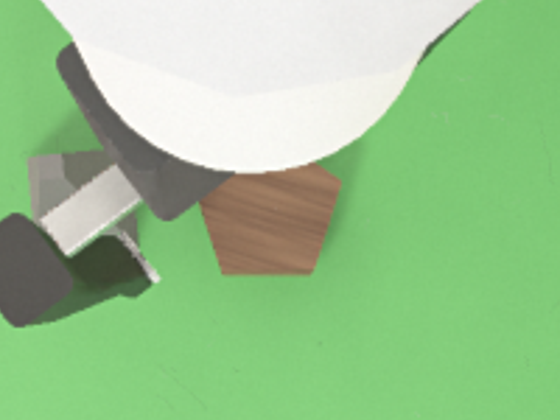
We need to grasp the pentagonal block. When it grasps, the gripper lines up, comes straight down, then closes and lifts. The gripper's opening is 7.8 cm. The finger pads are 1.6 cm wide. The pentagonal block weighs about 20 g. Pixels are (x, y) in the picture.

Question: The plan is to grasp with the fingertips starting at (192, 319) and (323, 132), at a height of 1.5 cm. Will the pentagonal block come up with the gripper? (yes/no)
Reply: yes
